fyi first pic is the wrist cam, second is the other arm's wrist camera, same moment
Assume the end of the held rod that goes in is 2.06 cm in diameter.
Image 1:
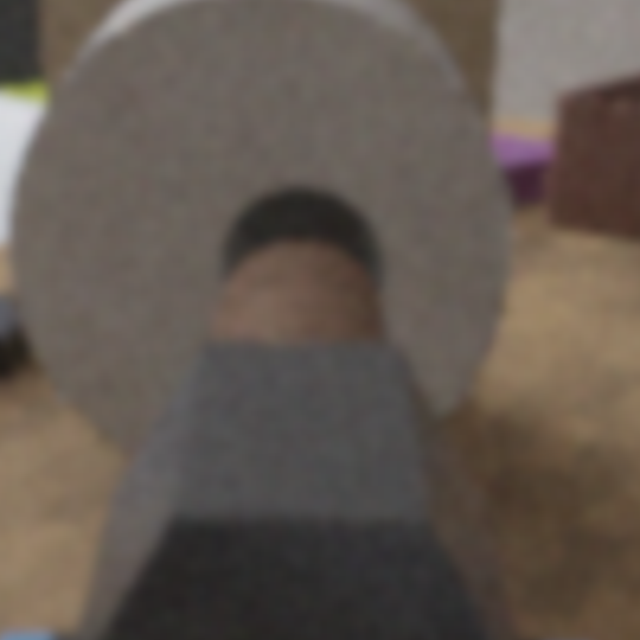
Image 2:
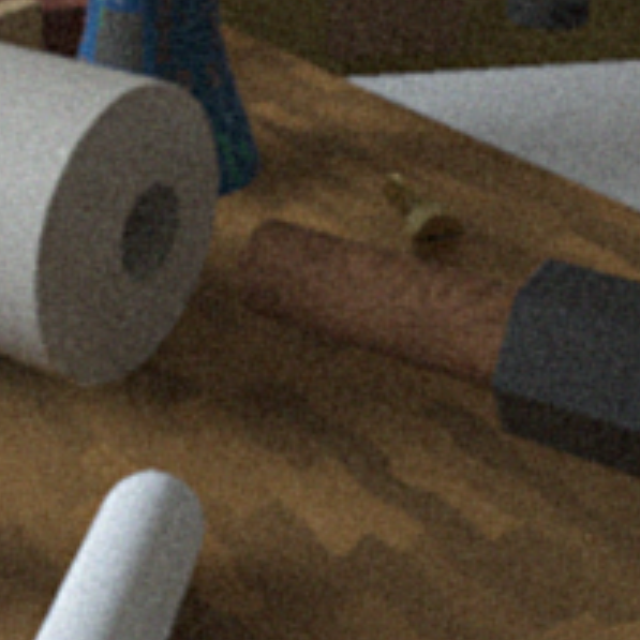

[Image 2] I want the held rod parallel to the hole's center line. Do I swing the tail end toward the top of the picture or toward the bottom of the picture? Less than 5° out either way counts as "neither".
neither

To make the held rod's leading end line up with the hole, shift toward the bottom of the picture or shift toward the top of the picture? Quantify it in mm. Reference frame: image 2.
0.1 mm down

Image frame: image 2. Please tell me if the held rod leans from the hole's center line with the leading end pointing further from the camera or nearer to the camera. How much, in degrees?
0°
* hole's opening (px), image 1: (301, 271)
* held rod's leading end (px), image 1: (300, 328)
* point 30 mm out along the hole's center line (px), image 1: (299, 332)
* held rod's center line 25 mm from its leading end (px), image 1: (299, 390)
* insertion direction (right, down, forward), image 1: [0.00, -0.45, 0.89]
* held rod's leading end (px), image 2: (260, 265)
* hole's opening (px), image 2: (150, 232)
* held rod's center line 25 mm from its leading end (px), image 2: (366, 296)
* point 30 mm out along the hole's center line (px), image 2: (267, 267)
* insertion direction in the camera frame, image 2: [-0.85, -0.20, 0.49]
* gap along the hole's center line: 28.4 mm
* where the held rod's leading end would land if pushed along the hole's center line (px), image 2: (150, 231)
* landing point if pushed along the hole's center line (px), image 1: (301, 271)
